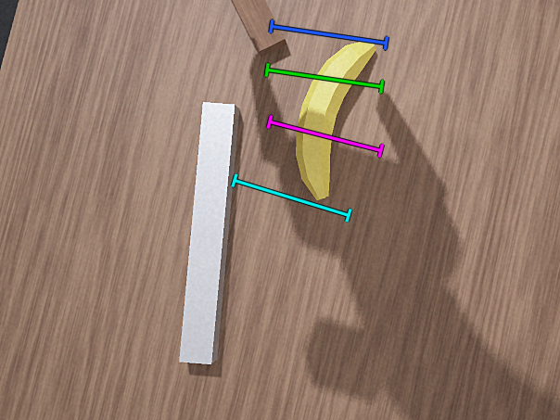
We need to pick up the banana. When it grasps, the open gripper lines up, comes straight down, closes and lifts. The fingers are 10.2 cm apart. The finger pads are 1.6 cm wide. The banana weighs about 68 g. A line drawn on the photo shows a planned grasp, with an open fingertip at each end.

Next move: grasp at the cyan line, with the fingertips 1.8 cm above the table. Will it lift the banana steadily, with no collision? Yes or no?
No
